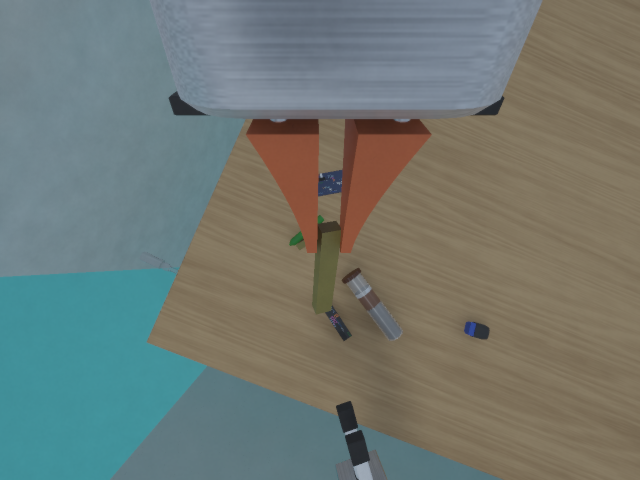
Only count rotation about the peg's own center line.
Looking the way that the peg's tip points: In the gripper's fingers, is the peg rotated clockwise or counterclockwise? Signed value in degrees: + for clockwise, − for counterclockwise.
-18
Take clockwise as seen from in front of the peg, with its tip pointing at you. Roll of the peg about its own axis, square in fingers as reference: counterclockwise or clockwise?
Clockwise
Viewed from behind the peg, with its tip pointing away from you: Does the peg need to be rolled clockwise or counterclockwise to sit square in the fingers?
Clockwise
